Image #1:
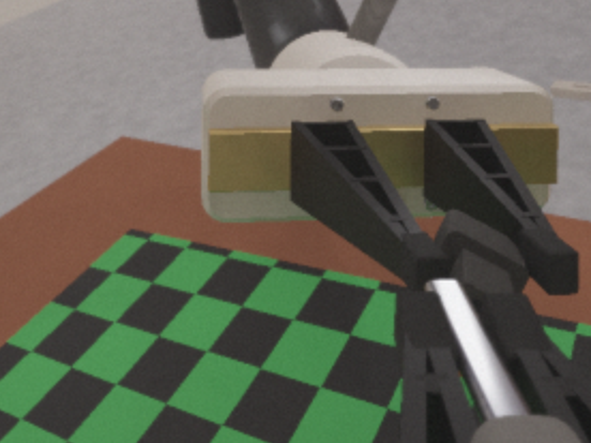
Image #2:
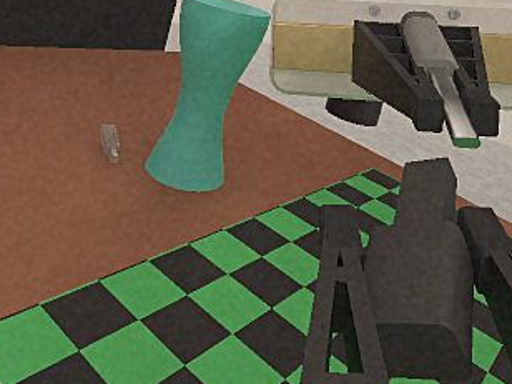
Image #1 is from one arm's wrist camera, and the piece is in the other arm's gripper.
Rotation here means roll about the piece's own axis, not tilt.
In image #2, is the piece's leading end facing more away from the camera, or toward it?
Away
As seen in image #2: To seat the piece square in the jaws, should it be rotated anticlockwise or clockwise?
Clockwise
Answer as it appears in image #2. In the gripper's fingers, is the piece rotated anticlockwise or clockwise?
Anticlockwise
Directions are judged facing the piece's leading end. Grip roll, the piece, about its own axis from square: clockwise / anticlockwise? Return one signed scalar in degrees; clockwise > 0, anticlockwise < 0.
26
